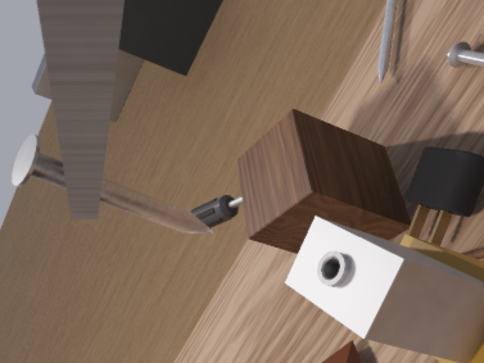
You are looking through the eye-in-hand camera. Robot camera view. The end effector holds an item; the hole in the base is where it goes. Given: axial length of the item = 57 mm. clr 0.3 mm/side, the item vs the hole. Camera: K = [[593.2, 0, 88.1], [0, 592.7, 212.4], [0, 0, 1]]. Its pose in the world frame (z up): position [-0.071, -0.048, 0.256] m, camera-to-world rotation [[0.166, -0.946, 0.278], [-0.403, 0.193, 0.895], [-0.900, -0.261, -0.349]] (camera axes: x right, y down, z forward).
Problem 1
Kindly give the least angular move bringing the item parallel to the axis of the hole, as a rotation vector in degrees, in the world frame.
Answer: [-5, -2, 0]
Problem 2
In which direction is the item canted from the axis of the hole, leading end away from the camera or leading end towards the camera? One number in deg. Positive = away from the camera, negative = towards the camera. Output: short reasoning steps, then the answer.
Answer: If it were straight, the item would be seen about 58° from end-on
It's seen about 54° from end-on
Its back end leans 58 - 54 = 4° towards the camera, so its leading end points away from the camera
Answer: 4
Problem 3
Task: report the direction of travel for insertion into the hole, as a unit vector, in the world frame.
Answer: [0.00, 0.00, -1.00]
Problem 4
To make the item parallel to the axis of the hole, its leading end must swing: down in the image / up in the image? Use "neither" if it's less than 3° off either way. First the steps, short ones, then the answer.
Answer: Leading end at (212, 232)
50 mm back along its center line: (51, 170)
If it were straight, that would be at (43, 181)
The difference has a component of 12.8 px up in the image
At about 4.13 px/mm, that's 12.8 / 4.13 = 3.1 mm
Its back end leans asin(3.1 / 50) = 4° that way, so its leading end points down in the image
Answer: up
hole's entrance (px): (330, 268)
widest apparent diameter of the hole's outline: 21 px
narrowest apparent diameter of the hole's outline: 16 px
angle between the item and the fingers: 59°
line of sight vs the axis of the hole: 47°
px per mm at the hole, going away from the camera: 2.5
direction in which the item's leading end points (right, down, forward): [0.85, 0.31, 0.42]
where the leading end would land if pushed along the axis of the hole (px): (330, 267)
